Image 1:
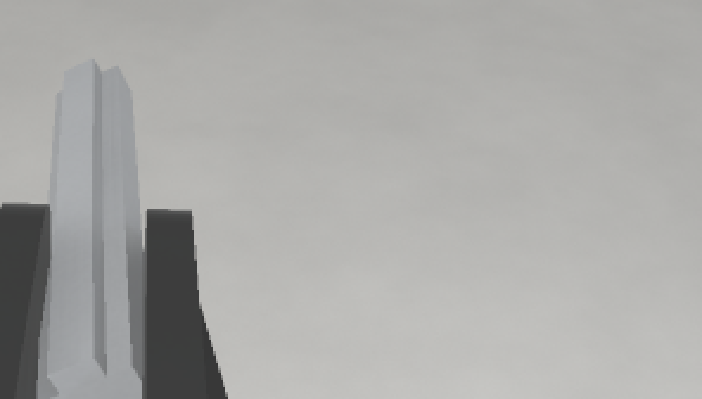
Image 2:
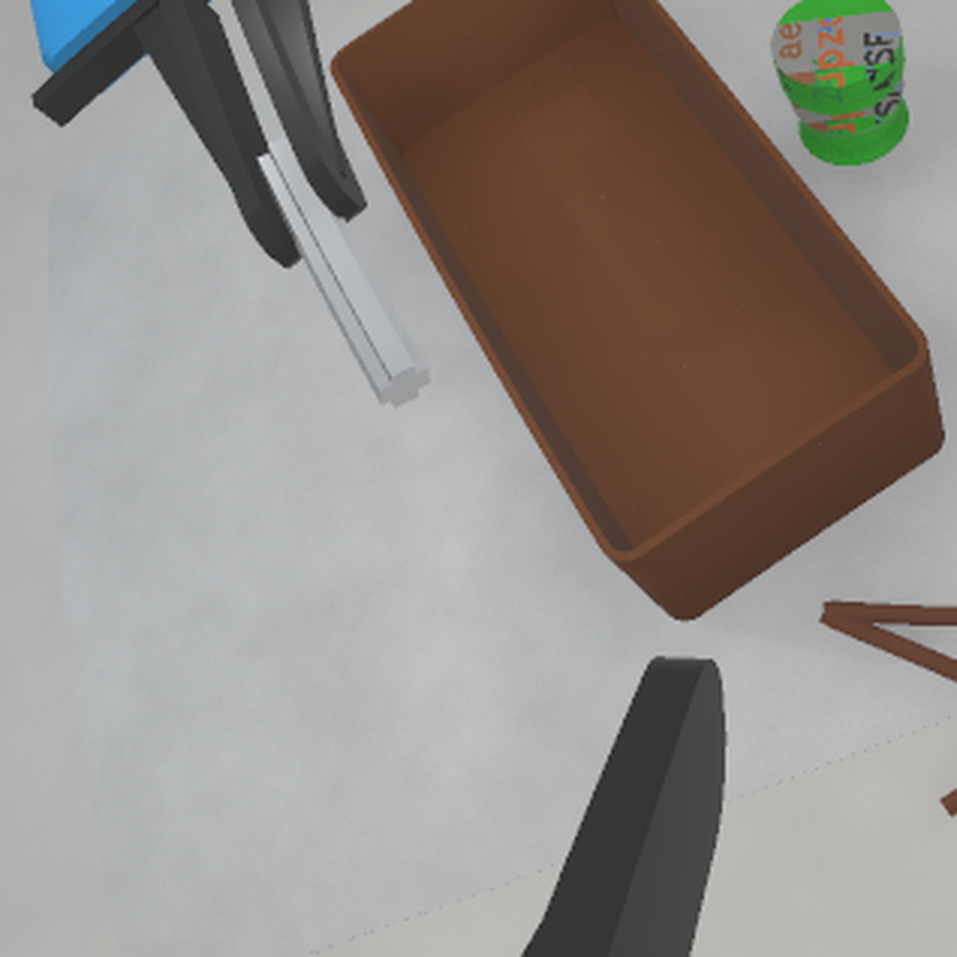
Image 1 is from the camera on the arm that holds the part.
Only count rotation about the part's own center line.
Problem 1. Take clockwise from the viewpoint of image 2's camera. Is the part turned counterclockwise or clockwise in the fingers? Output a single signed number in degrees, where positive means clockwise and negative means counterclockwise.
28

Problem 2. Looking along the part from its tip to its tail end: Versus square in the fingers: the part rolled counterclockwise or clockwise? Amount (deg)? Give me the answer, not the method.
Clockwise, 28°
